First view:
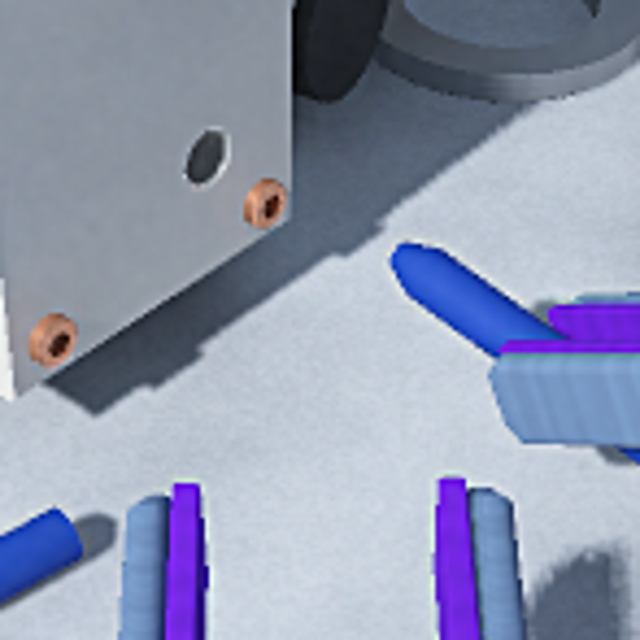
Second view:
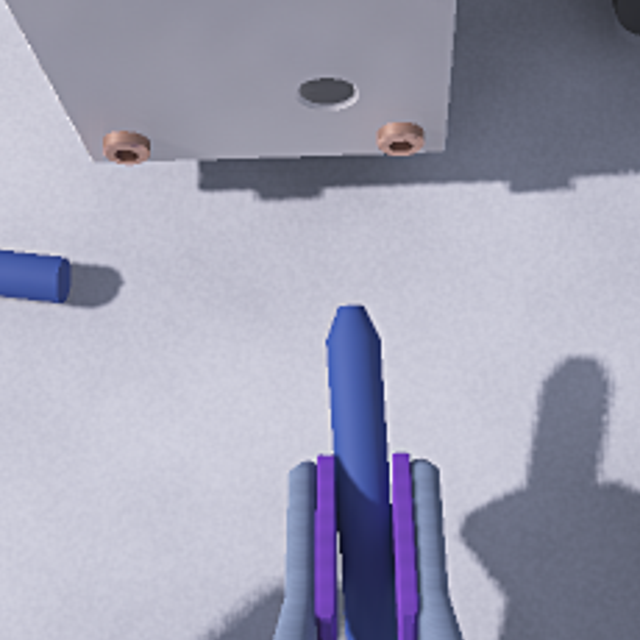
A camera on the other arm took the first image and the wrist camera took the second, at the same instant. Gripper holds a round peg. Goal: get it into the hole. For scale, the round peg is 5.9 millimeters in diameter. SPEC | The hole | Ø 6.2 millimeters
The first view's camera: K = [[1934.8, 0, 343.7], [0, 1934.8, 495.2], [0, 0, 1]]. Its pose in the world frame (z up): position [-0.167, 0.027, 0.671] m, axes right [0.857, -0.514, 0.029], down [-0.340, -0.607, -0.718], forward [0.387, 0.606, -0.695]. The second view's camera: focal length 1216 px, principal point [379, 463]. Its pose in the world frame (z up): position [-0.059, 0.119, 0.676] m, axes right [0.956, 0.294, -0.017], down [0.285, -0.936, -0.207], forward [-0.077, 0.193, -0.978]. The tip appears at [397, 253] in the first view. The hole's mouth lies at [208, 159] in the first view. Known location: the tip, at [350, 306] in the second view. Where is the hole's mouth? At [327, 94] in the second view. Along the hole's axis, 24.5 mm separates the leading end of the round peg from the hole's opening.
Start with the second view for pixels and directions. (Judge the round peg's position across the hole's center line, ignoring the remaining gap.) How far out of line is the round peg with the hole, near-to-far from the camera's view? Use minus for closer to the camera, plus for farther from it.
+1 mm
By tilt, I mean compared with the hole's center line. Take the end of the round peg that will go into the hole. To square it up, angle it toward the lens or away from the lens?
Away from the lens
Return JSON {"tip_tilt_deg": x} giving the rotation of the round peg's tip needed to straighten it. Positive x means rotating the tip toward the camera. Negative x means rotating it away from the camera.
{"tip_tilt_deg": -12.2}
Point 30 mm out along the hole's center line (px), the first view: [428, 275]
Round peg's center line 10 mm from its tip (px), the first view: [473, 308]
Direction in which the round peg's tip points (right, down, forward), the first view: [-0.76, -0.59, 0.27]
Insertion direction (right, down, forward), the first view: [-0.76, -0.47, 0.45]
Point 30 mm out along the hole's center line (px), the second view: [332, 352]
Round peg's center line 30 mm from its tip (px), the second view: [369, 583]
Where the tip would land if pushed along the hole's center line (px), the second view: [346, 99]
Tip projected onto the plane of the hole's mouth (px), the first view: [222, 160]
